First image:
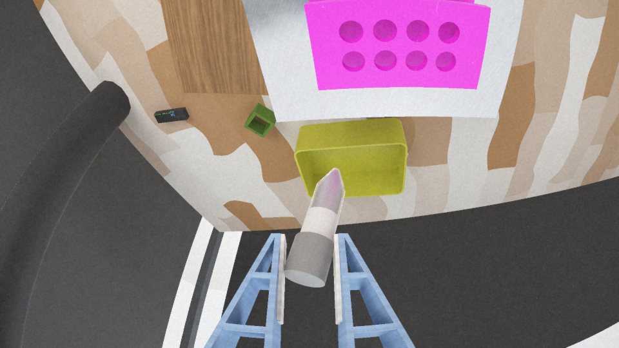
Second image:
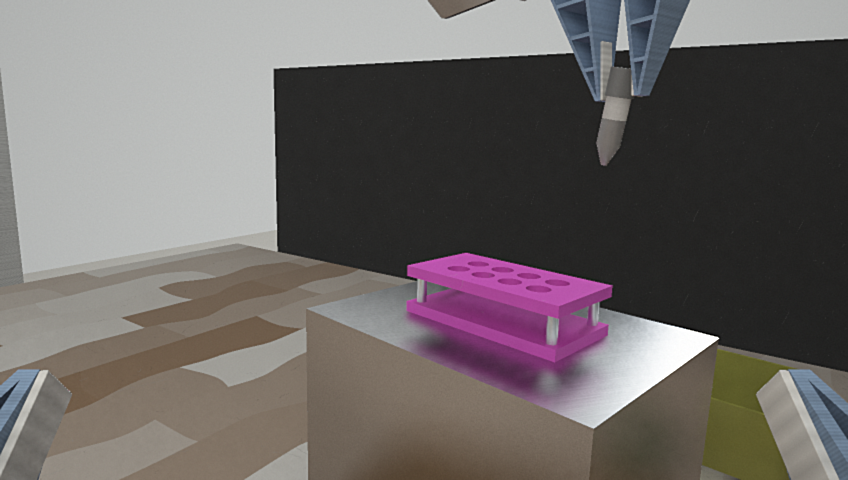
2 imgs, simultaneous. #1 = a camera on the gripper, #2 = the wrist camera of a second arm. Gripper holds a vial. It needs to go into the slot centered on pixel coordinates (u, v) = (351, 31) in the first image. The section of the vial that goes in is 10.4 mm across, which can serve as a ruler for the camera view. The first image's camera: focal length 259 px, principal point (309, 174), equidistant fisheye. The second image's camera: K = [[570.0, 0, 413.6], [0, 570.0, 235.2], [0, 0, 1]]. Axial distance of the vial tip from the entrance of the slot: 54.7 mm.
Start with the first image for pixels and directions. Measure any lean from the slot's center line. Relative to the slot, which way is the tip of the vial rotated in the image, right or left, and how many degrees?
Right, 10 degrees
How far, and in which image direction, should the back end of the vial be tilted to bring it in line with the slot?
10° to the right
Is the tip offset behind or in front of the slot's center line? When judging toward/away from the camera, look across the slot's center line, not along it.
behind
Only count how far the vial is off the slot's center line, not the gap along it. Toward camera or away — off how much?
34.3 mm away from the camera.
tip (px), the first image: (336, 170)
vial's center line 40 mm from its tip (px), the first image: (306, 270)
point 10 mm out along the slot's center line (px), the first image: (351, 38)
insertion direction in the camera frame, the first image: [0.11, -0.75, 0.65]
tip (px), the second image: (603, 164)
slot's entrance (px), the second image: (538, 288)
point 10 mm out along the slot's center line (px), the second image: (540, 267)
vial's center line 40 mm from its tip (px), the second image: (624, 75)
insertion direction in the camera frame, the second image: [-0.02, 0.98, 0.19]
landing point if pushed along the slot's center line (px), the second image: (593, 279)
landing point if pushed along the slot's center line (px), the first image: (339, 93)
